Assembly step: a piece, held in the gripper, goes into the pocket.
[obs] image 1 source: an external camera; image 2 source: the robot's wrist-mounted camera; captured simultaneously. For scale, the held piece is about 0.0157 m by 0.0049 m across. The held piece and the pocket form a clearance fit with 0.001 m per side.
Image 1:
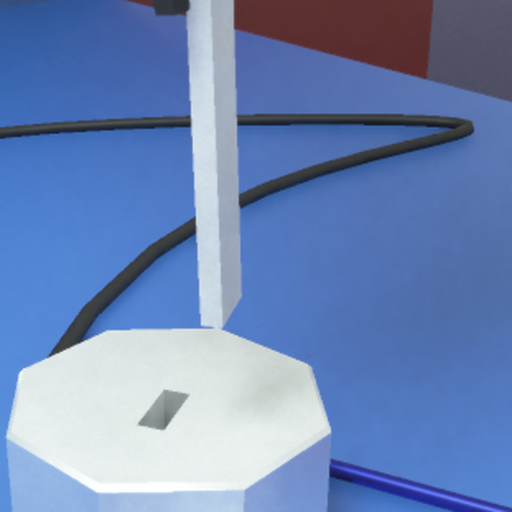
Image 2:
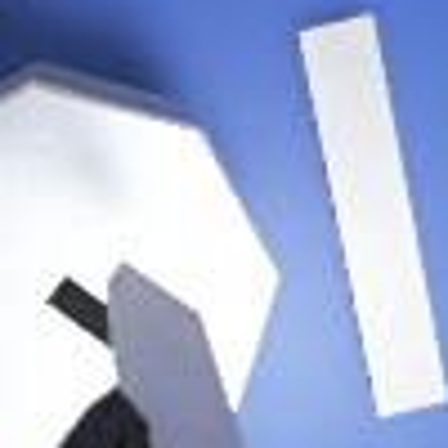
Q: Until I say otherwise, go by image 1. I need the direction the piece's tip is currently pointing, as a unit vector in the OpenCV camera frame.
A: [0.07, 0.91, 0.41]

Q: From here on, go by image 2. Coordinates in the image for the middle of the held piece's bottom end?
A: (153, 296)

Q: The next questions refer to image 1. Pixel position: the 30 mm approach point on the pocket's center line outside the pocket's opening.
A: (162, 294)

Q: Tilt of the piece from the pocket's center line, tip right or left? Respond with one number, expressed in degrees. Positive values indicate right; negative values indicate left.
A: +2

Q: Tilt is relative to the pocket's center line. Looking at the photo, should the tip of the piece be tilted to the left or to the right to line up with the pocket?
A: To the left.

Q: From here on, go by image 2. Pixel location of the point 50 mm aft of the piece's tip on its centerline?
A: (179, 416)

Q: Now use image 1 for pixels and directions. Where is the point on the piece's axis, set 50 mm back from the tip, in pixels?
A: (213, 91)

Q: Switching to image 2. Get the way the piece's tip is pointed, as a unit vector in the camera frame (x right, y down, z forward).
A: [-0.08, -0.29, 0.95]

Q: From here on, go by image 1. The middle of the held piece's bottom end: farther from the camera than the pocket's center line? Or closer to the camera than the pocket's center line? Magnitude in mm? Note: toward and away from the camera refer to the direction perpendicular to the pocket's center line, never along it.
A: closer, 5.4 mm

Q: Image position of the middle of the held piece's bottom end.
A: (221, 311)

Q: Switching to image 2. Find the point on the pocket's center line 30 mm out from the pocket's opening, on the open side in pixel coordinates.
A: (95, 366)

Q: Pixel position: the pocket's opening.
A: (93, 316)

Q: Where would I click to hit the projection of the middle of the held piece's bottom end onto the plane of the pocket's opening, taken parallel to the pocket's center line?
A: (144, 256)

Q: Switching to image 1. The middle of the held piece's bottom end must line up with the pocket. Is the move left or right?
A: left

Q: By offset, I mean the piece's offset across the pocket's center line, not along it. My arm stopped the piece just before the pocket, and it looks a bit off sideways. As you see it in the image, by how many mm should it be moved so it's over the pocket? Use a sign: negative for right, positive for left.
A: +13.4 mm

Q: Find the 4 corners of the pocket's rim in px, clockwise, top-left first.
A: (164, 389), (190, 394), (164, 430), (136, 425)

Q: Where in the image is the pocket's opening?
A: (164, 409)

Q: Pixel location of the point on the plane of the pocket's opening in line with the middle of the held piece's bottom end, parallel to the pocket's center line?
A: (220, 421)
